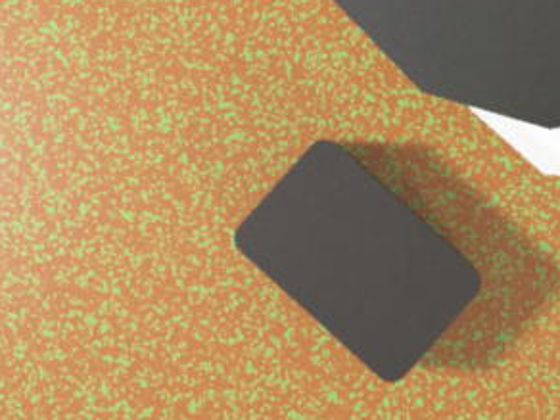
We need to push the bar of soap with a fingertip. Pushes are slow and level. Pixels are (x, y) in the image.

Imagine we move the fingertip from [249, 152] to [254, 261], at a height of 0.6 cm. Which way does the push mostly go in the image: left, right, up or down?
down

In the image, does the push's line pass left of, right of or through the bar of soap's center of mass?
Left of it

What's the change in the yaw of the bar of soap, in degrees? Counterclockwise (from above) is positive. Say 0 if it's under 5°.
24
